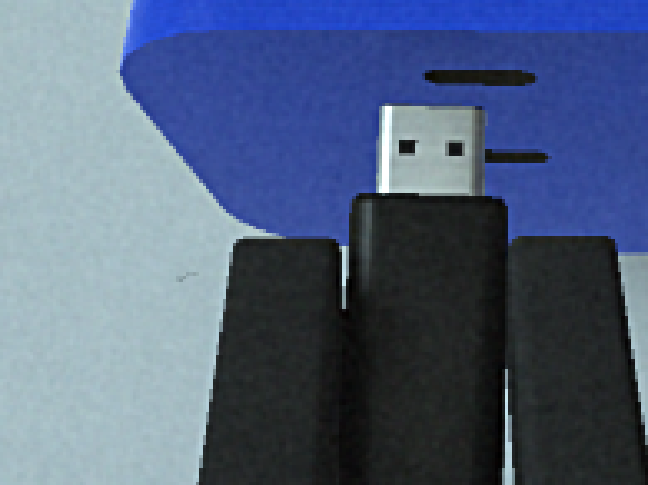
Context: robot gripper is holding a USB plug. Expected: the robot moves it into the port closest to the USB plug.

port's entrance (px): (479, 77)
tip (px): (432, 106)
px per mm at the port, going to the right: 12.5
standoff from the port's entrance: 3.4 mm
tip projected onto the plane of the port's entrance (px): (435, 65)
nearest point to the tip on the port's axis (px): (477, 118)

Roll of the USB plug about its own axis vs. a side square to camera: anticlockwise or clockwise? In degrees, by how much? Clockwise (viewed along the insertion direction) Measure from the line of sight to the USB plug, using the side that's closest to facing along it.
1° anticlockwise

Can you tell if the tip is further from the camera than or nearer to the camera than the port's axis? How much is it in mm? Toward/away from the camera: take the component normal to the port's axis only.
1.9 mm nearer

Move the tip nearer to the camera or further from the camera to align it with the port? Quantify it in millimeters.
1.9 mm further

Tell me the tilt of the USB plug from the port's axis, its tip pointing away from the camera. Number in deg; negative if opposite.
-12

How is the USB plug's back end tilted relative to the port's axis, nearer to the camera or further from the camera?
further

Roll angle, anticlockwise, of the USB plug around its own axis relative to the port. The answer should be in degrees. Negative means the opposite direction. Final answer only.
-8

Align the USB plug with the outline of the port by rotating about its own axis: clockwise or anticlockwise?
anticlockwise

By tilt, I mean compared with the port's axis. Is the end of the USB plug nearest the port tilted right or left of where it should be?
left

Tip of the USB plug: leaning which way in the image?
Left
